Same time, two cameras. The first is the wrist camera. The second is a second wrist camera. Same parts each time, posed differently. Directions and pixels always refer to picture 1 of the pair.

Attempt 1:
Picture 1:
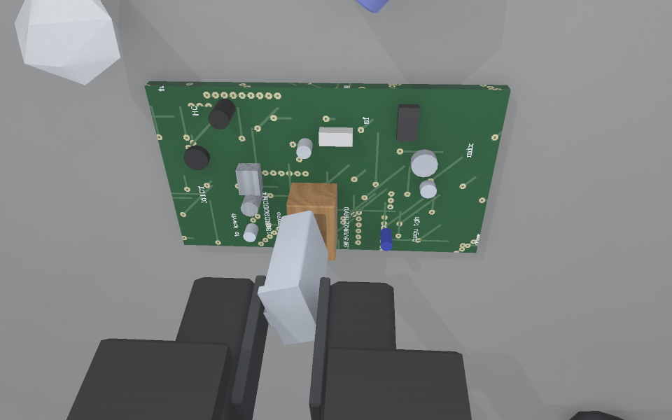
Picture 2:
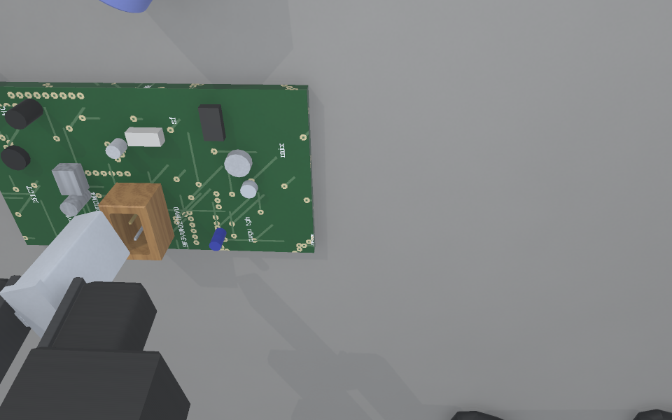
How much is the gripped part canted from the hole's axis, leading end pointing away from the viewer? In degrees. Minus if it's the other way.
1

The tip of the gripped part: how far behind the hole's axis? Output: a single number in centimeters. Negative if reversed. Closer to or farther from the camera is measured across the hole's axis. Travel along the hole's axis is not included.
-0.86

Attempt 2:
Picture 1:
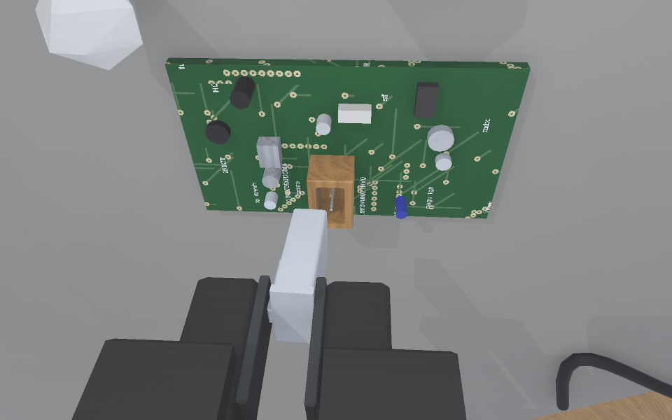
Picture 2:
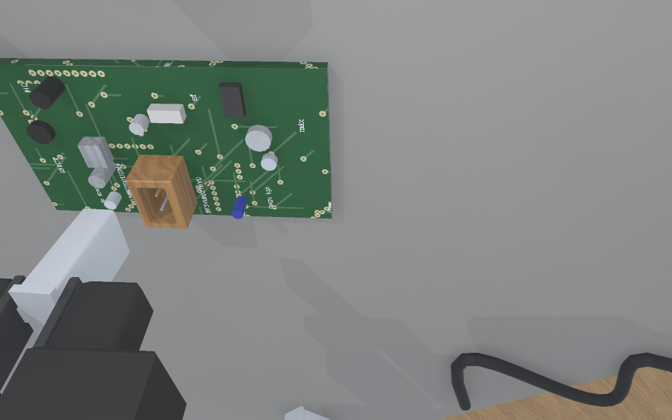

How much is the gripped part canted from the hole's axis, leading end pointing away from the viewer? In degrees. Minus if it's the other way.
5

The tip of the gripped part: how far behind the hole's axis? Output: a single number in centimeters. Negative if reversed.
-1.01

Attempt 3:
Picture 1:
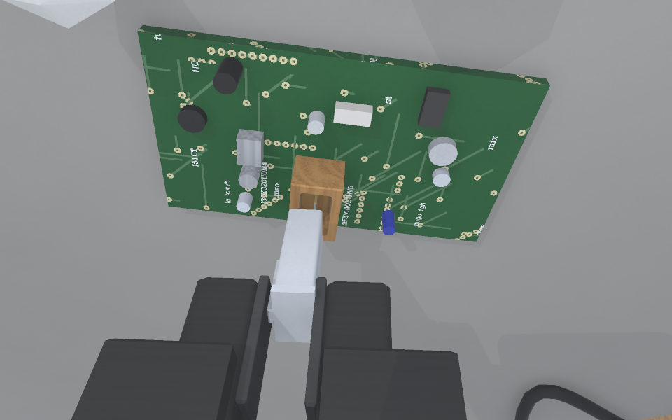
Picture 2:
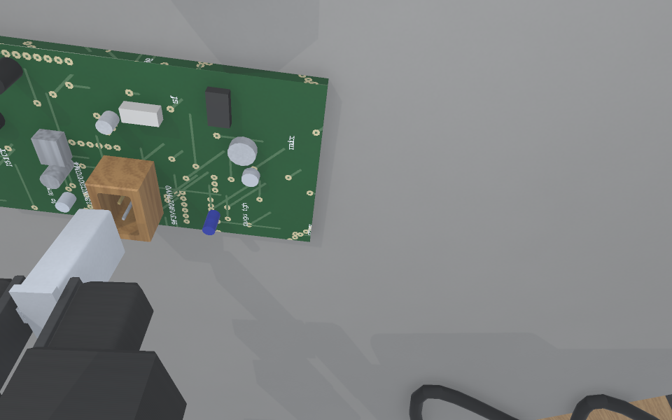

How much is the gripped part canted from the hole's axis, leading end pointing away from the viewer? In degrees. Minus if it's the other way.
5

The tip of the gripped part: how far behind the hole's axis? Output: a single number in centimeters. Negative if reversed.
-0.05

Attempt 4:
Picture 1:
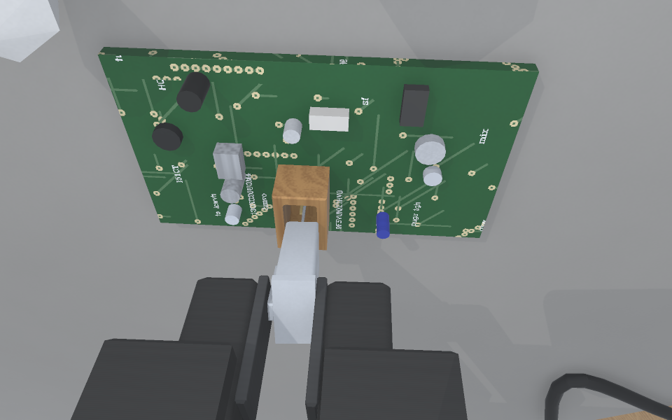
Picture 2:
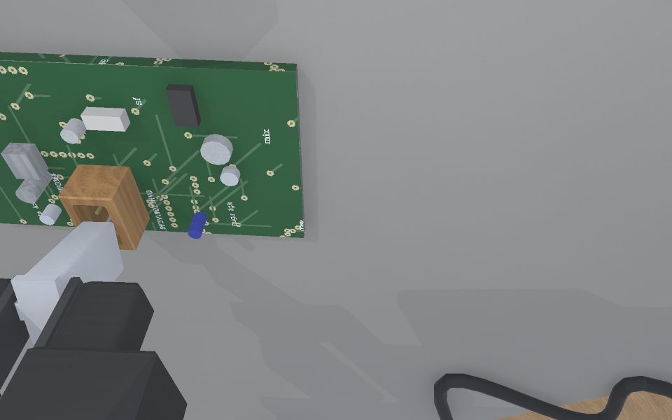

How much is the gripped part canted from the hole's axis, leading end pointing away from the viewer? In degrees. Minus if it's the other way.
21

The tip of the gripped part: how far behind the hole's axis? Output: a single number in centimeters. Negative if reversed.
0.49

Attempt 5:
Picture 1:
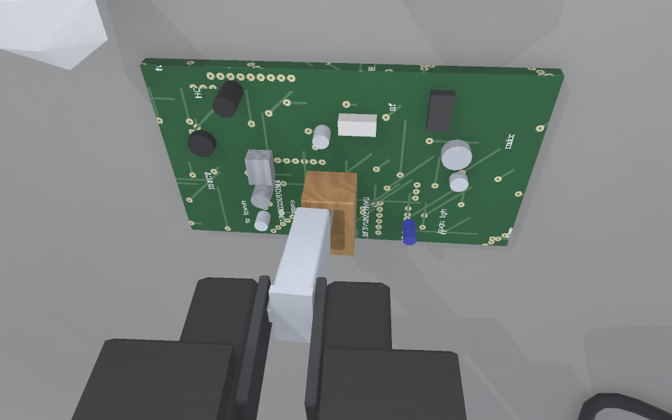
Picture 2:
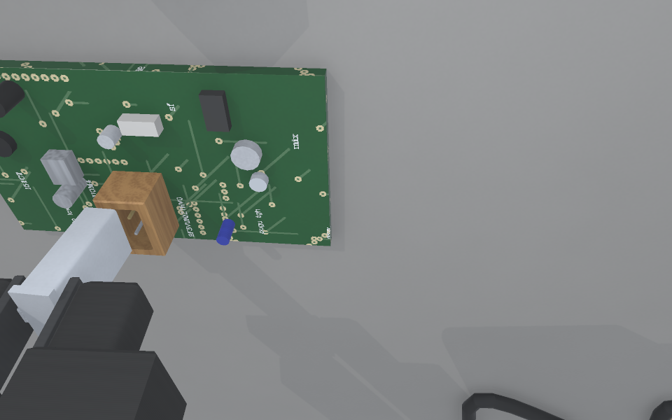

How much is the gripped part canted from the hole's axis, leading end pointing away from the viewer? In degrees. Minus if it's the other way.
3

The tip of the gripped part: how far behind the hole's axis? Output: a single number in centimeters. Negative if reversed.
-0.24

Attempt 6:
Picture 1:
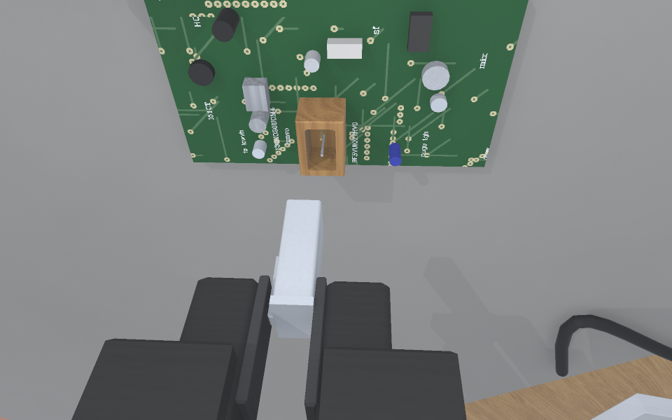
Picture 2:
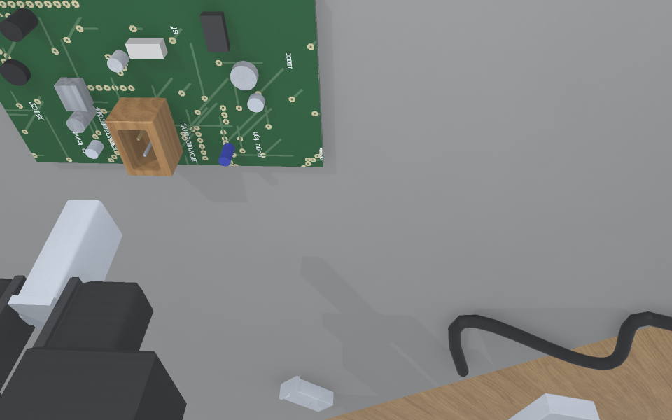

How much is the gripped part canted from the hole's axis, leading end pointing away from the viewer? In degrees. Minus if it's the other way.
-6

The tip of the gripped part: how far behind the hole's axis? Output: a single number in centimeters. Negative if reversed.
0.06
